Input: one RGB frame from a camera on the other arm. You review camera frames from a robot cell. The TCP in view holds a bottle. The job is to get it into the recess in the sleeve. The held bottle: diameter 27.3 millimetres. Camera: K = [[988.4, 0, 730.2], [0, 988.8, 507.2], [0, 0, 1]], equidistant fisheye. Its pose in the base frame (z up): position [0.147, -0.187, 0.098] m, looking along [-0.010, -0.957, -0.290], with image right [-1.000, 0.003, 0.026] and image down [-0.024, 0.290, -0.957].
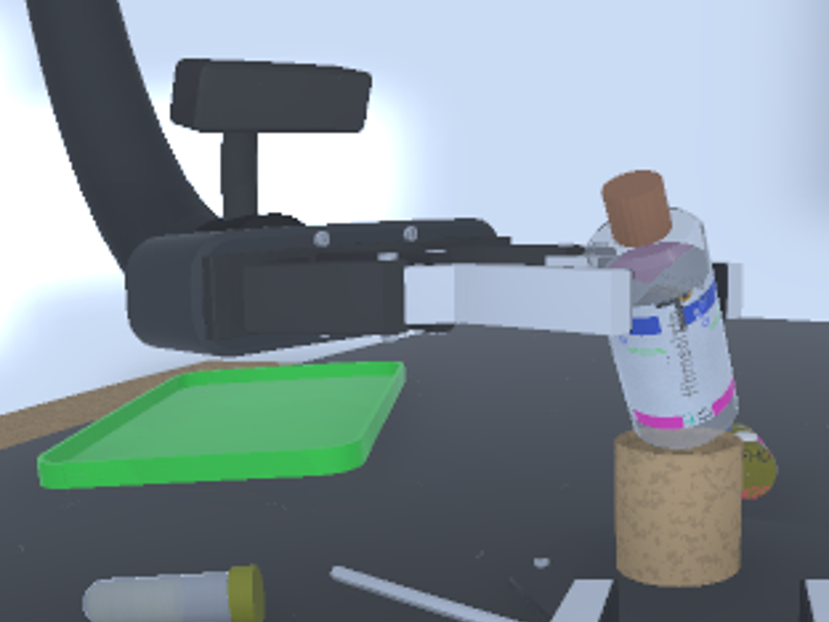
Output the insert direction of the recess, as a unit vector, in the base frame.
[0.00, 0.00, -1.00]

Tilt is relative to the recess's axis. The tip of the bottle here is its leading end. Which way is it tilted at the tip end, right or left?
right

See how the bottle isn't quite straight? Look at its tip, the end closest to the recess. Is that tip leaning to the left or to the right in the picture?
Right

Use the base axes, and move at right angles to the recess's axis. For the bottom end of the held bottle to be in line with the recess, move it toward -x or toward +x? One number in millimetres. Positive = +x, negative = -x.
2

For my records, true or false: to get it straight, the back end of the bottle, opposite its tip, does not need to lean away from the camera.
False

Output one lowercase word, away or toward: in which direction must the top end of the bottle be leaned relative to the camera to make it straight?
away

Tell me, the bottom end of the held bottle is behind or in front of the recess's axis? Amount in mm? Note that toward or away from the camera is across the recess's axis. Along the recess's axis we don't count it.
Can't tell exactly from this view: probably between 13 mm in front and 0 mm. A closer look or another angle would help.

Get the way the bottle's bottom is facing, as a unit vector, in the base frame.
[-0.17, -0.47, -0.87]

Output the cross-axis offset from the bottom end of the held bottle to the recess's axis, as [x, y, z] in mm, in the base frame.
[2.2, -8.7, 0.0]

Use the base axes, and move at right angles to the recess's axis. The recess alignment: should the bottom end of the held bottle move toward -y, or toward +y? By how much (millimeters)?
Can't tell exactly from this view: somewhere between 14 mm -y and 1 mm -y. A closer look or another angle would help.

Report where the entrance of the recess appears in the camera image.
(679,439)

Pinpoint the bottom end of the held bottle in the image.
(686,418)

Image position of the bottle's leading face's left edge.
(642,424)

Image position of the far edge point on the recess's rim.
(679,427)

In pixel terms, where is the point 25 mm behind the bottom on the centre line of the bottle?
(668,339)

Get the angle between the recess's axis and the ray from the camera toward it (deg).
77

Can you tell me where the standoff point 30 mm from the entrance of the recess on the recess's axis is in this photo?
(681,327)

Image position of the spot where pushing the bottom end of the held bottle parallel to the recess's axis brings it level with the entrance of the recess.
(686,446)

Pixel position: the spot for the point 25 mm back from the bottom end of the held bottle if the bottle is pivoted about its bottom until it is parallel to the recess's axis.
(688,321)

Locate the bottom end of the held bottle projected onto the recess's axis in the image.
(679,411)
